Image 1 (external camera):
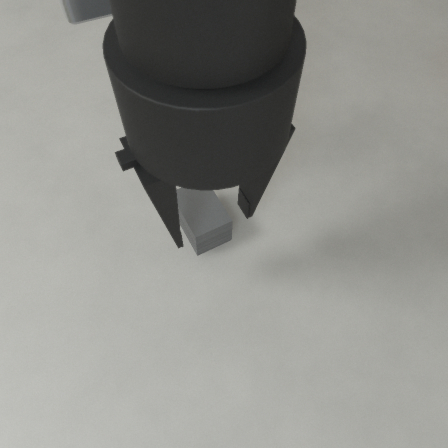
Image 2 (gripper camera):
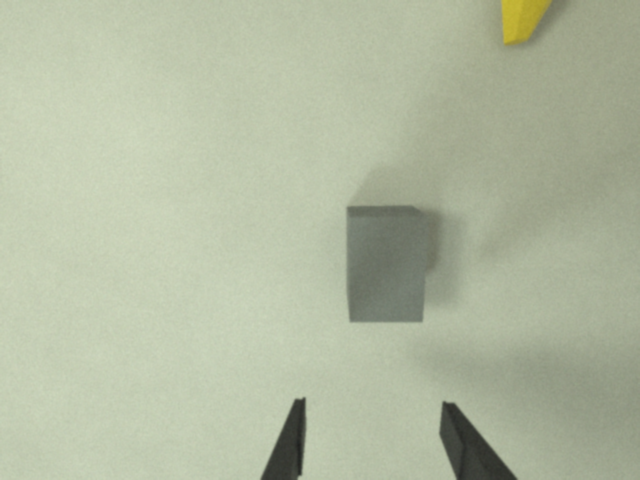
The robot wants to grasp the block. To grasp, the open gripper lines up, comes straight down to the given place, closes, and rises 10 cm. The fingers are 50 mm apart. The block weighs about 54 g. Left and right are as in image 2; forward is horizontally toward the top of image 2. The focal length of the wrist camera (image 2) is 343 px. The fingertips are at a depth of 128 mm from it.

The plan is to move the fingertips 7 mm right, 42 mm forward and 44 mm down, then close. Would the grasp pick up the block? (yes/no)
yes

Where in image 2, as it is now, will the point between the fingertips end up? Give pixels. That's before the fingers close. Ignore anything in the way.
(380, 270)

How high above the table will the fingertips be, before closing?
30 mm

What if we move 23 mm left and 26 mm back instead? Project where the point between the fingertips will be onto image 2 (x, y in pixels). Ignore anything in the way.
(311, 470)

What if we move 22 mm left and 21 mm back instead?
(313, 460)

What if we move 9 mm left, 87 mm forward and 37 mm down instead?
(347, 173)

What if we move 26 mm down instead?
(366, 372)
